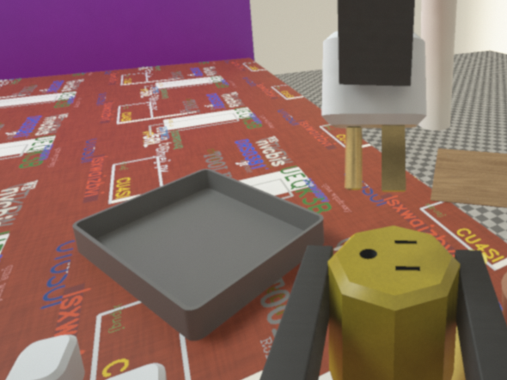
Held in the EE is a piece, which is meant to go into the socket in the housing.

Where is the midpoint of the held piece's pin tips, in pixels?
(374, 189)
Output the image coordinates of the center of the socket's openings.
(388, 254)
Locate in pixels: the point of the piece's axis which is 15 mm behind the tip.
(374, 134)
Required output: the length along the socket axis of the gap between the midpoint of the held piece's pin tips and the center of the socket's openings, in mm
20.2 mm
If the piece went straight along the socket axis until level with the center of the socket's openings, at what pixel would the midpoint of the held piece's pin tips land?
(373, 255)
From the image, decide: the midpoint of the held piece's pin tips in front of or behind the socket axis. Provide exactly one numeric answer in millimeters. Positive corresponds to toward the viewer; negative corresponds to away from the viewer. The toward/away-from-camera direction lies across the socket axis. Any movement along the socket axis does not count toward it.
0.6
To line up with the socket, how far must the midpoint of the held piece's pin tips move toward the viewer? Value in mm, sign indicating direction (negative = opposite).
-0.6
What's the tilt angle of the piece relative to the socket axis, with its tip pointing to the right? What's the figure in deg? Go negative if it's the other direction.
1.2
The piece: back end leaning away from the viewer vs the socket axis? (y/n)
Yes
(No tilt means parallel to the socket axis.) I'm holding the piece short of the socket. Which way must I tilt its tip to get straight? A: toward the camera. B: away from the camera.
B
